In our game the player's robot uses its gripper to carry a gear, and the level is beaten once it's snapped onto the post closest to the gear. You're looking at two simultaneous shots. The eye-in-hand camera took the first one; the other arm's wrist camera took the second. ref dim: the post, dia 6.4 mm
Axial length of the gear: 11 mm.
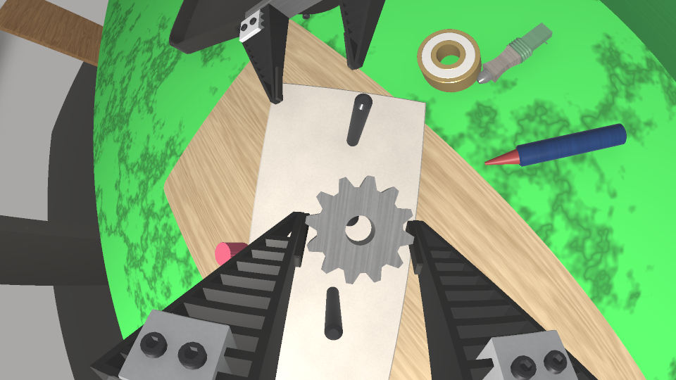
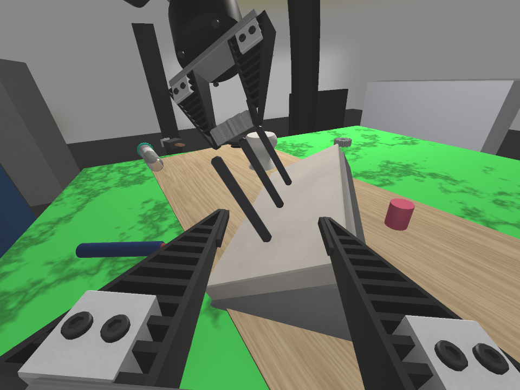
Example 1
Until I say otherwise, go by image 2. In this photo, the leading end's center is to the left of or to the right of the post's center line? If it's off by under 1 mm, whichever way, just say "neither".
Left
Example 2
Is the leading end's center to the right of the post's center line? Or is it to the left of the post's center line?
Left
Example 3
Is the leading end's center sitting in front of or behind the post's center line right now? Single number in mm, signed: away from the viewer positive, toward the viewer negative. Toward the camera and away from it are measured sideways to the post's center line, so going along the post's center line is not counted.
4
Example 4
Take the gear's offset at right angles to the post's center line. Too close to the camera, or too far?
Too far.
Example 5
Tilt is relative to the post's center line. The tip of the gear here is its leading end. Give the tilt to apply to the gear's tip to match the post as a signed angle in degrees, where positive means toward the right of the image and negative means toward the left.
+2°
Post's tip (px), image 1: (349, 216)
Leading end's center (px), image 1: (358, 227)
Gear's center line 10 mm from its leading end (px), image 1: (360, 230)
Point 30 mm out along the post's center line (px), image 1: (357, 216)
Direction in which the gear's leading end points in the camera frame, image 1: [0.01, 0.05, 1.00]
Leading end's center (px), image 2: (236, 135)
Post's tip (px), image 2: (240, 138)
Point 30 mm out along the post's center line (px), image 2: (216, 98)
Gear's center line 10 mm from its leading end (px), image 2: (229, 122)
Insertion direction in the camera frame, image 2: [0.50, 0.81, 0.30]
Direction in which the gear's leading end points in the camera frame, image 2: [0.47, 0.84, 0.27]
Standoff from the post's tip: 3 mm
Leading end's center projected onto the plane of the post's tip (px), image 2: (239, 139)
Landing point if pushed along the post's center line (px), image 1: (357, 227)
